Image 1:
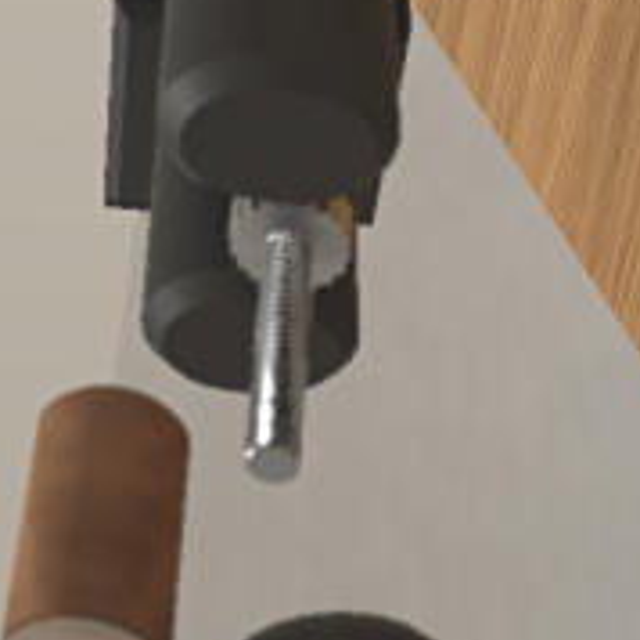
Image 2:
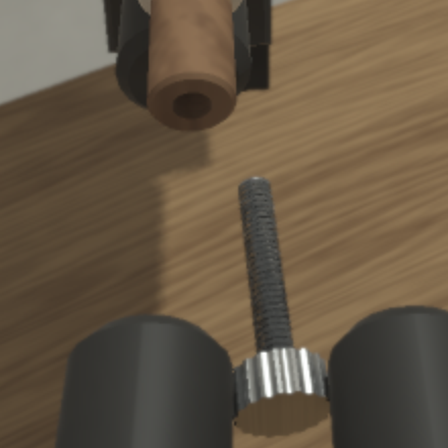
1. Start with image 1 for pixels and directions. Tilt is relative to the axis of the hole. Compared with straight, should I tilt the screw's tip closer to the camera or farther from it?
Farther from the camera.

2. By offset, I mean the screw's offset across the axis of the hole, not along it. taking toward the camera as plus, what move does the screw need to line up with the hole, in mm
+5.0 mm

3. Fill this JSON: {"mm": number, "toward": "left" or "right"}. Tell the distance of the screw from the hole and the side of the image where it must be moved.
{"mm": 8.0, "toward": "left"}

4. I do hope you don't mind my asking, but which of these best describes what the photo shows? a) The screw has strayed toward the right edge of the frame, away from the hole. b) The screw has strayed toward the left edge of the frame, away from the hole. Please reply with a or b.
a

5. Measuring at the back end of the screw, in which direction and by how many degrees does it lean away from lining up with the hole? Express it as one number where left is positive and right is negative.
-2°
